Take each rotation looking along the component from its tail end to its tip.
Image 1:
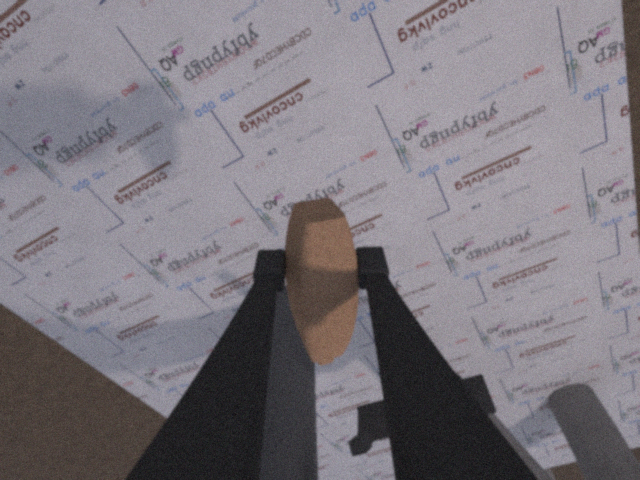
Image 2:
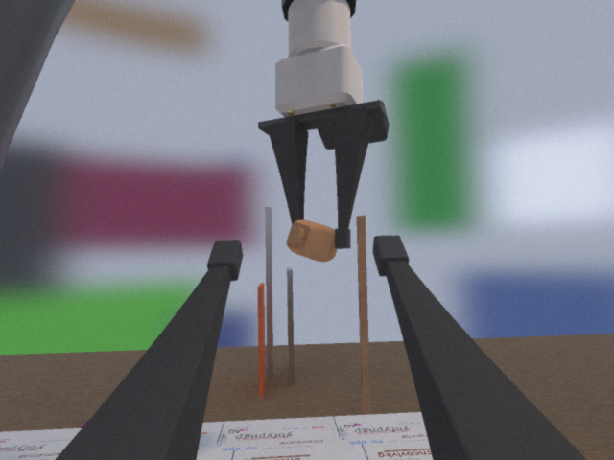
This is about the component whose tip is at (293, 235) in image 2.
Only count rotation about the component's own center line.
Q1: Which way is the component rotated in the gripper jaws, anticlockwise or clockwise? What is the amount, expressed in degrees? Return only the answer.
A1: anticlockwise, 18°
